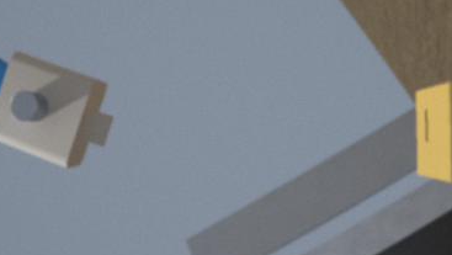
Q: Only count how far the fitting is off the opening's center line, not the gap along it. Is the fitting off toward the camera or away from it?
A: toward

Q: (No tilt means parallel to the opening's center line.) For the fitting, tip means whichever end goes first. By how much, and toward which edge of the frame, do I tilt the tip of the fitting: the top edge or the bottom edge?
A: 20° toward the top edge

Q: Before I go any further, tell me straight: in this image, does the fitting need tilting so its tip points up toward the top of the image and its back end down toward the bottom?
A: Yes
